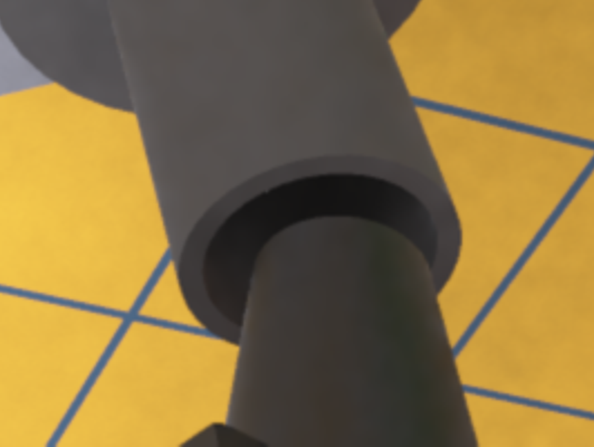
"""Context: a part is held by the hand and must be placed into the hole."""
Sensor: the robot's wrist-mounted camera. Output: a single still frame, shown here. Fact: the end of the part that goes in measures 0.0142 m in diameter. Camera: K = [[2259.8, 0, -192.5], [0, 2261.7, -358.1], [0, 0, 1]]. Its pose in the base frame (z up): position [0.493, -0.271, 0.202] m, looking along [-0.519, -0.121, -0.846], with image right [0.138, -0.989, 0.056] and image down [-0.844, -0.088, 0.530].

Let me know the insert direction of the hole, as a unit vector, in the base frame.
[0.00, 0.00, -1.00]

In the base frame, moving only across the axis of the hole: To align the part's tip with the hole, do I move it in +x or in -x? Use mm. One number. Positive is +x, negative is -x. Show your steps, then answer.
Move right ≈ -0.9 mm, along [0.46, -0.89, 0.00]
Move away from the camera ≈ 3.9 mm, along [-0.89, -0.46, 0.00]
x: -0.9 × 0.46 + 3.9 × -0.89 = -3.9 mm
Final answer: -3.9

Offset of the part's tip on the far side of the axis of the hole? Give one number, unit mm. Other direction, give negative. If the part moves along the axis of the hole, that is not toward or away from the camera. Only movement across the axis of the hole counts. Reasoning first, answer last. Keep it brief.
Leading end at (341, 280), hole at (319, 258)
Gap along the axis ≈ 5.4 mm
Pushed straight in, it lands at (319, 215)
Its miss has a component of 42.2 px toward the camera
Scale that way ≈ 10.86 px/mm
Offset = 42.2 / 10.86 = 3.9 mm
Final answer: -3.9

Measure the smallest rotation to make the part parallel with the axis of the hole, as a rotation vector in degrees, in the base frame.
[13, 1, 0]

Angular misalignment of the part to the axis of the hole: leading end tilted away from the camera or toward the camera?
Away

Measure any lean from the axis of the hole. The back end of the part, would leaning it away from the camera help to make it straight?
Yes
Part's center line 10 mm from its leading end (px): (347, 411)
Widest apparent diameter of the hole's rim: 238 px
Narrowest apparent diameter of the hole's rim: 160 px
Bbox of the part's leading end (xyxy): [253, 216, 431, 342]
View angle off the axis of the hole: 49 degrees
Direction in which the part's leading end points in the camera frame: [0.16, -0.51, 0.85]
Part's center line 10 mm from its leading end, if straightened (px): (386, 414)
